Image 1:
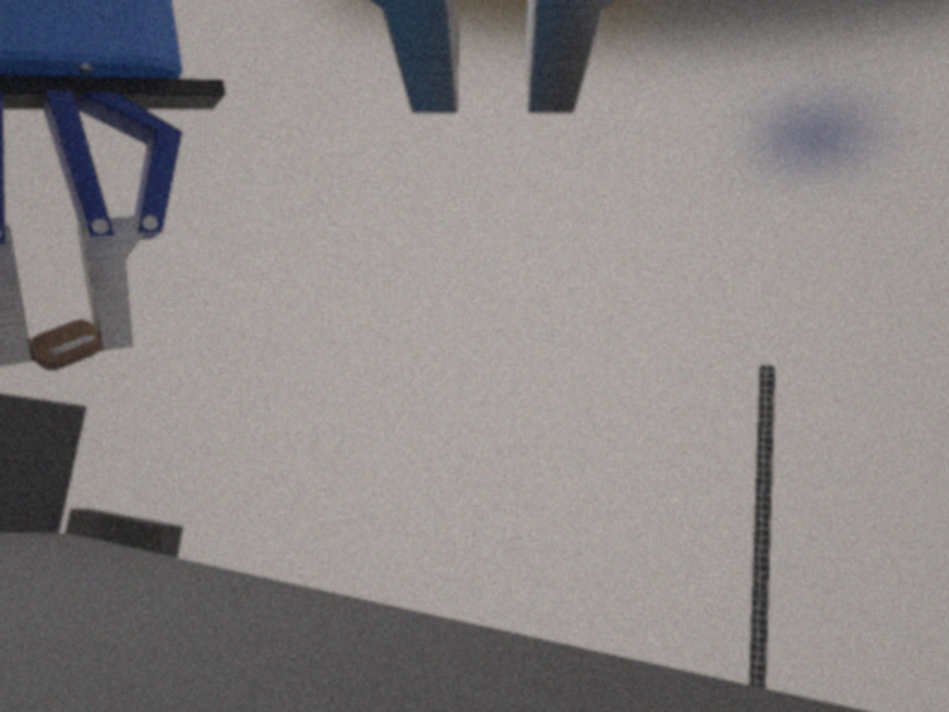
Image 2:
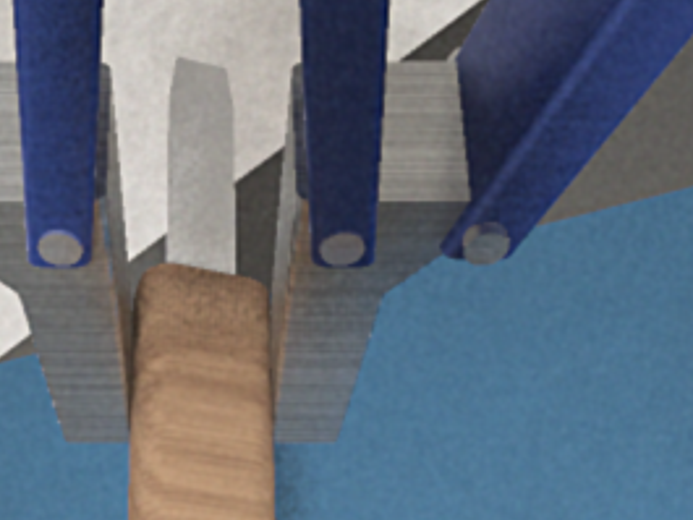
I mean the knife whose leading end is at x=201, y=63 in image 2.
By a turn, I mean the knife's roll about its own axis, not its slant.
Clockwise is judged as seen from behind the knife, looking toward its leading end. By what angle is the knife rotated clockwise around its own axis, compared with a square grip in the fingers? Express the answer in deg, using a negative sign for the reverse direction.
15
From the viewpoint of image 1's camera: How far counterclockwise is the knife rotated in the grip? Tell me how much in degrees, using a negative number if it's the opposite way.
15
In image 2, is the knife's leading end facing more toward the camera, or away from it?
Away
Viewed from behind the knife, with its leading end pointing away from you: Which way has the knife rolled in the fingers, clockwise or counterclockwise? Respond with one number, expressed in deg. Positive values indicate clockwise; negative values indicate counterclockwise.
15
